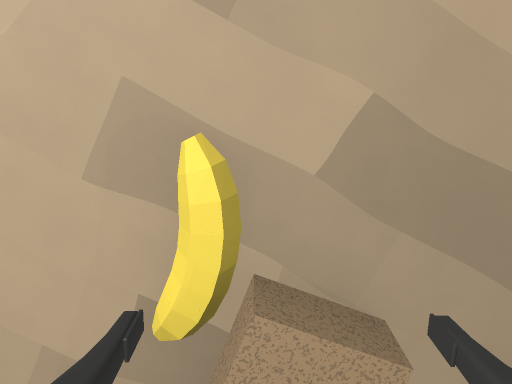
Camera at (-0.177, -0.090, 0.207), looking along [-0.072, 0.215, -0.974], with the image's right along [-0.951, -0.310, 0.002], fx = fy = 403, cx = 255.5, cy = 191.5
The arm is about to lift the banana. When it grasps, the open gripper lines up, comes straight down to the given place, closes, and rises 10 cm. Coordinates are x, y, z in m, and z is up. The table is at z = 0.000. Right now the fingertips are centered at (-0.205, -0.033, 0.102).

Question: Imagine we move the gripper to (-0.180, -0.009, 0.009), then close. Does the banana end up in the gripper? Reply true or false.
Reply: true

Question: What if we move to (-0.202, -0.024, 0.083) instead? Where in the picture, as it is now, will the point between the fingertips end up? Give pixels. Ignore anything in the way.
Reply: (264, 309)

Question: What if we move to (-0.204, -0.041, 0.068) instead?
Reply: (281, 250)

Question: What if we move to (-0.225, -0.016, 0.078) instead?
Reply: (315, 340)

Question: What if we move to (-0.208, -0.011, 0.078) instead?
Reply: (267, 340)

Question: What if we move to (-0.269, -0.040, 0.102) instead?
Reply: (497, 359)

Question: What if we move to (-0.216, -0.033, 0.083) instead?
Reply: (312, 300)

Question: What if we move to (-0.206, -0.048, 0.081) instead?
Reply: (298, 248)

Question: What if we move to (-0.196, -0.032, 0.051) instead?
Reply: (253, 249)
